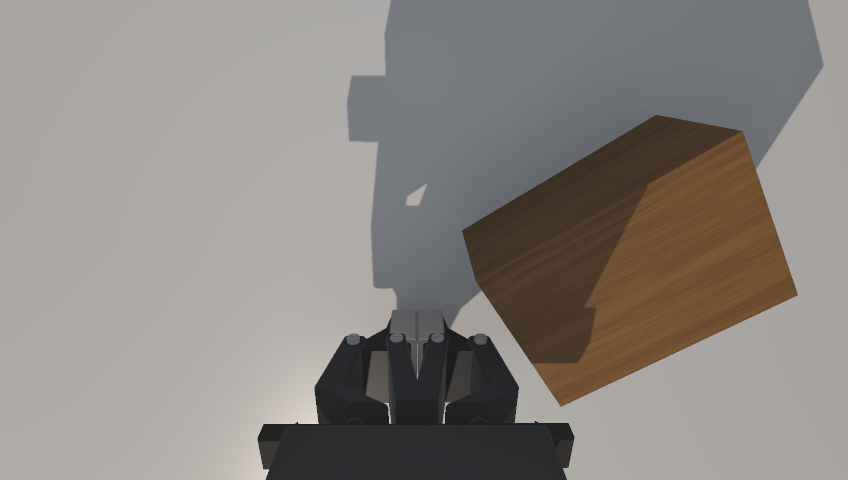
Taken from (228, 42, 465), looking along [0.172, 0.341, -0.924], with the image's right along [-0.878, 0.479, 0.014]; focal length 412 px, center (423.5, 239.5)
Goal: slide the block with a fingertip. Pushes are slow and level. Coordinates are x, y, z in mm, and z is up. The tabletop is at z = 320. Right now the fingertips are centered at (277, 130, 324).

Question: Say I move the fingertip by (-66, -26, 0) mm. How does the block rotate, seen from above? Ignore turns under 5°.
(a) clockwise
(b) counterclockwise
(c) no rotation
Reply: a

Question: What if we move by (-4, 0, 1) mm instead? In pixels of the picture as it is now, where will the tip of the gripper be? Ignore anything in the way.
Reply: (425, 332)
